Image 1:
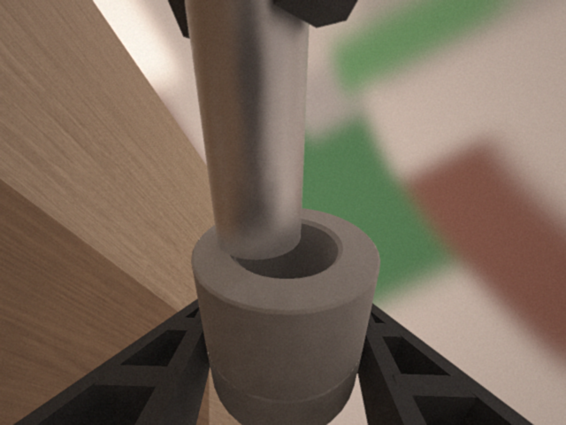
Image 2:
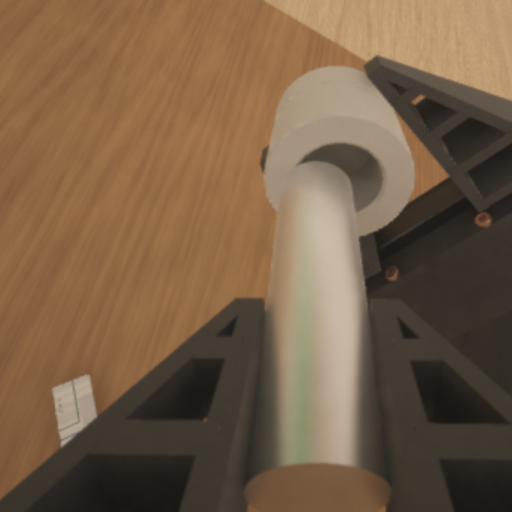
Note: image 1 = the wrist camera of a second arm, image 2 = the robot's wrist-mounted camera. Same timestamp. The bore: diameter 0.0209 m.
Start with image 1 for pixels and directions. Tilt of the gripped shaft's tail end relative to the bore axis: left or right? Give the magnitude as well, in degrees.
Left, 0.3 deg

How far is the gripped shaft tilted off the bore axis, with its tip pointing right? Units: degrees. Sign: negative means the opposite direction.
0.3

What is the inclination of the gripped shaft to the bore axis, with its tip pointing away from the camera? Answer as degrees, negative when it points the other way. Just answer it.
1.0

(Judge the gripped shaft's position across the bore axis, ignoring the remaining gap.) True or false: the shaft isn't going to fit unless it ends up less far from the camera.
True
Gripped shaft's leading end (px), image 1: (259, 234)
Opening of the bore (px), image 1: (285, 241)
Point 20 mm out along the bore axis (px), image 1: (287, 137)
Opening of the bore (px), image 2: (339, 183)
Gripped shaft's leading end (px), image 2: (316, 191)
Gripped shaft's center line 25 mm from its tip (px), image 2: (316, 273)
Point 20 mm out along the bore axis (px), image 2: (343, 242)
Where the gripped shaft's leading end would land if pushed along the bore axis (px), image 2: (316, 190)
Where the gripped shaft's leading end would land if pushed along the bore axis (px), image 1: (259, 235)

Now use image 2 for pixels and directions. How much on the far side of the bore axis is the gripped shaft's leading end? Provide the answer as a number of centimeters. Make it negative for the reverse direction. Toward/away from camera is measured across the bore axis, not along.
0.19

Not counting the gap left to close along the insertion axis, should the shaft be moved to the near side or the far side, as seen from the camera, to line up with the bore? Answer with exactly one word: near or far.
near
